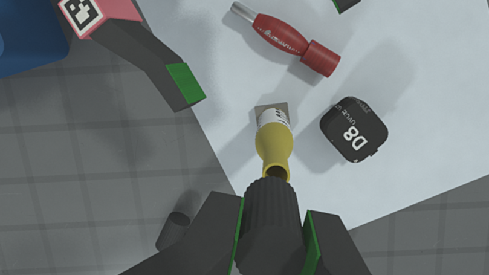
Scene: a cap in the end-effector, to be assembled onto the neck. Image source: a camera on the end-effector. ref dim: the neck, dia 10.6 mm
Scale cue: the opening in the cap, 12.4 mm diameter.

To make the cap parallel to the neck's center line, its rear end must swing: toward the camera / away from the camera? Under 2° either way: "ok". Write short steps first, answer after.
Leading end at (270, 200)
20 mm back along its center line: (270, 239)
If it were straight, that would be at (270, 235)
The difference has a component of 3.7 px away from the camera
At about 3.52 px/mm, that's 3.7 / 3.52 = 1.1 mm
Its rear end leans asin(1.1 / 20) = 3° that way, so its leading end points toward the camera
=> toward

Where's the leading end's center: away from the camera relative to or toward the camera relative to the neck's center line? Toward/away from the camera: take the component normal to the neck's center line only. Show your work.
Leading end at (270, 200), neck at (276, 176)
Gap along the axis ≈ 18.9 mm
Pushed straight on, it lands at (270, 178)
Its miss has a component of 2.3 px away from the camera
Scale that way ≈ 2.5 px/mm
Offset = 2.3 / 2.5 = 0.9 mm
=> away
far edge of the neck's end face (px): (276, 189)
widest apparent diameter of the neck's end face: 28 px
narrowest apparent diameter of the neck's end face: 26 px
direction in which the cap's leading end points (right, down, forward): [0.00, -0.28, 0.96]
